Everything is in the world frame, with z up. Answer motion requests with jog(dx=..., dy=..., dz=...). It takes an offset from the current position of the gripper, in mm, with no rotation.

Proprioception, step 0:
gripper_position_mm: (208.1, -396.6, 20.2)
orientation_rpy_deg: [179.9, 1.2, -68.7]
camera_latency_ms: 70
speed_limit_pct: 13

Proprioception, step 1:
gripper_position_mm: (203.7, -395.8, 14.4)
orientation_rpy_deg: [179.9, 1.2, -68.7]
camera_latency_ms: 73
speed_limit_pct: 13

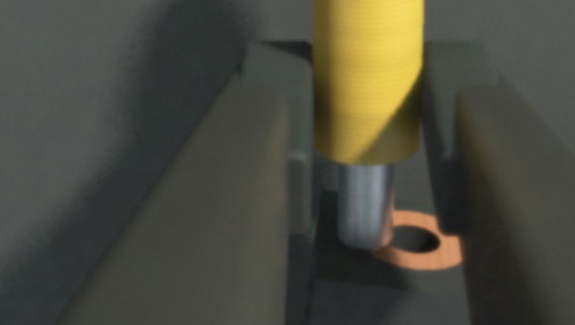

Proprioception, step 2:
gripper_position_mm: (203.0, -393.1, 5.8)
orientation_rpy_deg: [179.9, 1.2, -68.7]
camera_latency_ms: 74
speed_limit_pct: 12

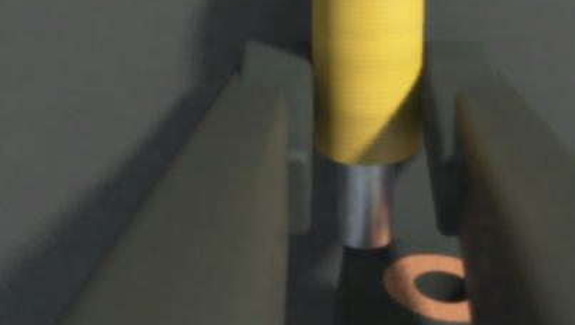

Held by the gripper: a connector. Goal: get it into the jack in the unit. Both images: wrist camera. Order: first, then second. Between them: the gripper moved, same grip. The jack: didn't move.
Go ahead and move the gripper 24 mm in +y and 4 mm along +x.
jog(dx=4.0, dy=24.0, dz=0.0)
